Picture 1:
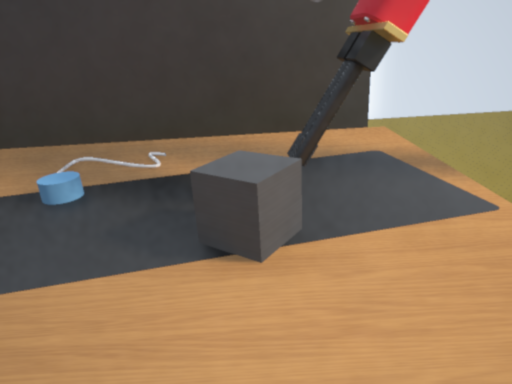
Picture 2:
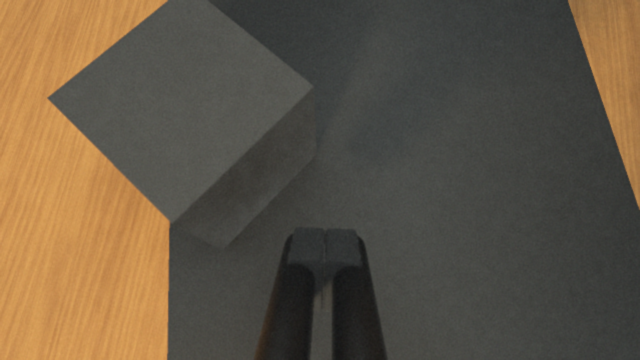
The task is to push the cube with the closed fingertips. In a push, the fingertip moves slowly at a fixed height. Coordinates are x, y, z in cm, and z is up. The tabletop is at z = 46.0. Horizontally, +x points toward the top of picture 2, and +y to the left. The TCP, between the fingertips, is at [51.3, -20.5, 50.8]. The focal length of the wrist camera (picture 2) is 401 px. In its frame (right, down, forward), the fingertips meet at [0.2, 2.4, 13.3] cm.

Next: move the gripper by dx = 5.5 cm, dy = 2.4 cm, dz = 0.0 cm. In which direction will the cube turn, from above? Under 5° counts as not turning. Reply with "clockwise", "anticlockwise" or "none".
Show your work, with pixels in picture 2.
The push goes from [324, 251] to [260, 102].
In picture 2, it goes mostly up.
The center of mass is at [206, 131]. Projected to the push's height, it's at [194, 113].
The push's line passes right of the center of mass.
Pushing up, right of the center of mass, turns it counterclockwise.
Answer: anticlockwise
